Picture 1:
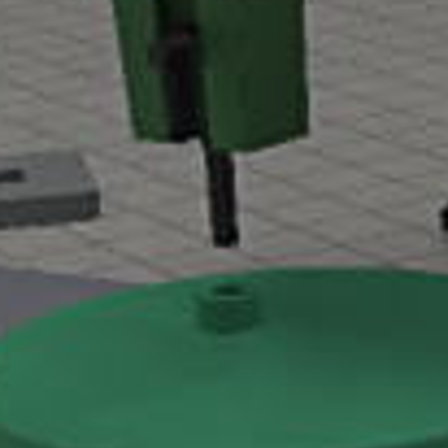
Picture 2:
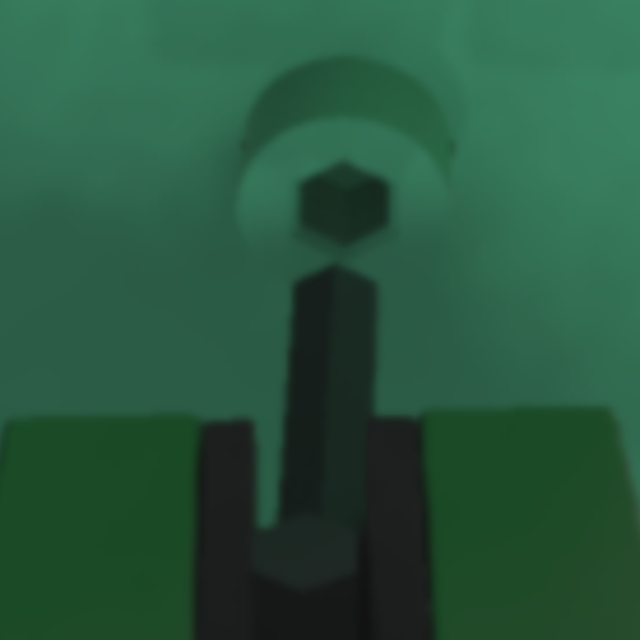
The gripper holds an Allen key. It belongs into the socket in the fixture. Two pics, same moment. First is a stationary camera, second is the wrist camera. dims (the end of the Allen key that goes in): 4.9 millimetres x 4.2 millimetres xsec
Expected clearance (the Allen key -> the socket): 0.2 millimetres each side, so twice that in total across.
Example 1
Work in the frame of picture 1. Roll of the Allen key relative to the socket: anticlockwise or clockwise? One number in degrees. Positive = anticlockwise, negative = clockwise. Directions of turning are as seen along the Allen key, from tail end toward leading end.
0

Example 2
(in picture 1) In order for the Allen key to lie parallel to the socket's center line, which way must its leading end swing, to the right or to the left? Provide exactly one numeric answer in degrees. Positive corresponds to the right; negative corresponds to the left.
0
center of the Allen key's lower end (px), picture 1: (225, 245)
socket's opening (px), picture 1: (227, 290)
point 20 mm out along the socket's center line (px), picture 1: (219, 174)
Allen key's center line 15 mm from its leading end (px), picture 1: (219, 157)
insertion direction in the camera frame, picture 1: [0.04, 0.95, 0.31]
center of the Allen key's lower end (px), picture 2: (336, 299)
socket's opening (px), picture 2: (343, 209)
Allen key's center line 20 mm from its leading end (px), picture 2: (322, 559)
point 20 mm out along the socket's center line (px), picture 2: (333, 450)
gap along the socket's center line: 8 mm
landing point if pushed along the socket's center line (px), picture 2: (340, 209)
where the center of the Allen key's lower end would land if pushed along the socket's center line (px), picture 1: (228, 291)
